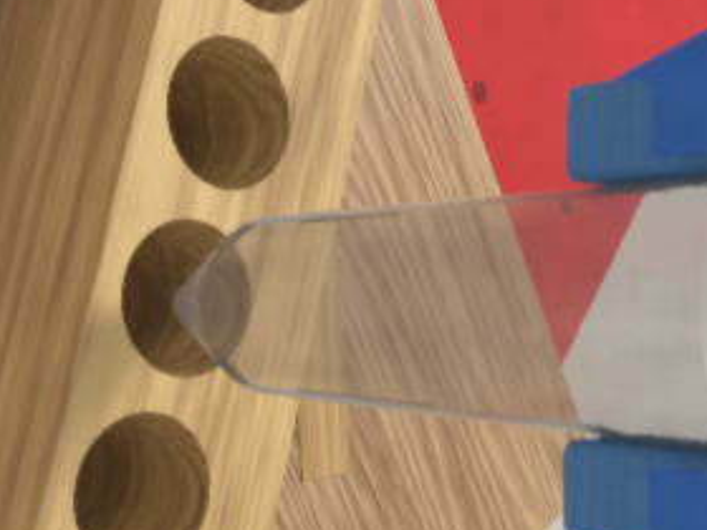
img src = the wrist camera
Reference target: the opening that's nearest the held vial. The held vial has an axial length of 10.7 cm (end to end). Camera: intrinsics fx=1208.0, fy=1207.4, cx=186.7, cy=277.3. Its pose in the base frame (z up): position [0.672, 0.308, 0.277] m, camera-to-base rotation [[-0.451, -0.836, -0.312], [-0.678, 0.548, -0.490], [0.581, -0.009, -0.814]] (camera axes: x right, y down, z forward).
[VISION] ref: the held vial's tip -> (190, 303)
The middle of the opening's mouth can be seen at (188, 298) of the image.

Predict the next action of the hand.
Tilt the held vial's rear end 4° away from the viewer, pivoting on its leading end. Move the held vial 0.9 mm toward the top of the picture and 4.1 mm away from the viewer. Then guide it straight in.

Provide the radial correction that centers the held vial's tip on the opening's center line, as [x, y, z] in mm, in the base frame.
[-1.5, -3.9, 0.0]

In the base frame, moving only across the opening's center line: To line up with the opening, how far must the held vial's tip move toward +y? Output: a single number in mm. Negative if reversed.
-3.9

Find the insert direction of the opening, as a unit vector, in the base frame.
[0.00, 0.00, -1.00]

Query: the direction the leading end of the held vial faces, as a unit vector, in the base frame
[-0.03, -0.05, -1.00]

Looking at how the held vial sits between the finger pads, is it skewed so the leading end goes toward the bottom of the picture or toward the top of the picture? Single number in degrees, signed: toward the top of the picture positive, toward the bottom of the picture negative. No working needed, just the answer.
0

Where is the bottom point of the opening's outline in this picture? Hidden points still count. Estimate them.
(187, 378)

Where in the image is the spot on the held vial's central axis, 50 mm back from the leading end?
(386, 307)

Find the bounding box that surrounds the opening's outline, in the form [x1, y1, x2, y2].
[121, 218, 250, 377]

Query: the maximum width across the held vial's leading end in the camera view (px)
40 px

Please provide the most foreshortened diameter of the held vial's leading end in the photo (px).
34 px

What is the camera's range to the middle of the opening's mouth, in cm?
21.4 cm

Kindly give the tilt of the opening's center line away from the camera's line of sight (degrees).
36°

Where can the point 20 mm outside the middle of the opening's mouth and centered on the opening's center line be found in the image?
(259, 298)

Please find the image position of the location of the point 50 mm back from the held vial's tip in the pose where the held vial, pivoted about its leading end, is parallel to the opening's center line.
(403, 306)

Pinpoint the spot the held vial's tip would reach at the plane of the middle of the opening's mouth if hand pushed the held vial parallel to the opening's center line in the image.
(169, 303)
